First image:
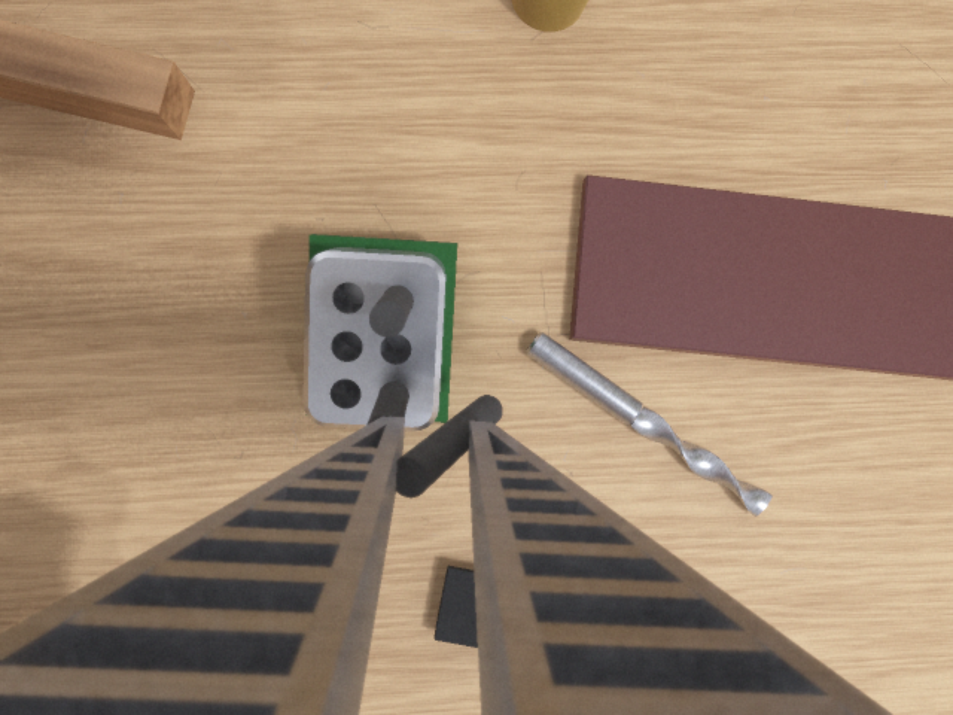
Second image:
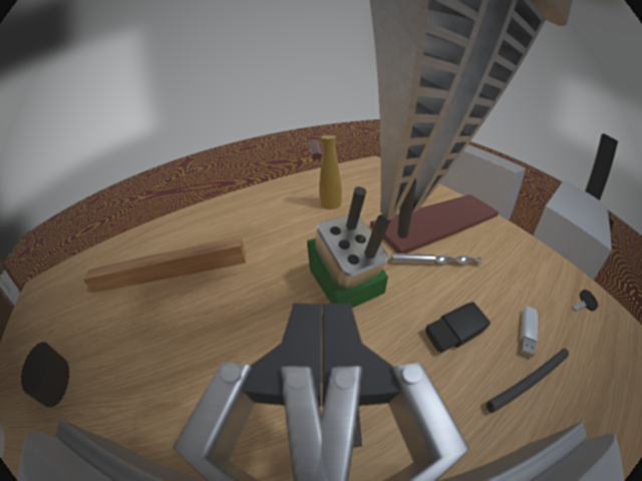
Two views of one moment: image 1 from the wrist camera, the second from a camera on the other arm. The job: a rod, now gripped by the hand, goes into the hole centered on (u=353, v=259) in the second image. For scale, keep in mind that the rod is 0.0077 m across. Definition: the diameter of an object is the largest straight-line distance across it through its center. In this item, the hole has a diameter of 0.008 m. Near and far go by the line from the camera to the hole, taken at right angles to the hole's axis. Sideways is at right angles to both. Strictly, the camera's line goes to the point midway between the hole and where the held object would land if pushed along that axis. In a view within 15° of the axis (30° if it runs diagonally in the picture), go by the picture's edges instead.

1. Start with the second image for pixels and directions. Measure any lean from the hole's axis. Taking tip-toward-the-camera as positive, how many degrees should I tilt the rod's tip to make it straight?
15.8 degrees
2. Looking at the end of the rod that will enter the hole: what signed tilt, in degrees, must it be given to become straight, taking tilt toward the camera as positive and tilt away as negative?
15.8°
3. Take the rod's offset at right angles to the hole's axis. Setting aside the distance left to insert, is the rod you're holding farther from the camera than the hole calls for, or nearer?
Farther
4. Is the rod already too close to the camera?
No
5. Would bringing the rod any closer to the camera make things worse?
No
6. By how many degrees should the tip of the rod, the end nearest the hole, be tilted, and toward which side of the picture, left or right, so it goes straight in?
11.4° to the left
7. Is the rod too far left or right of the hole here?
right
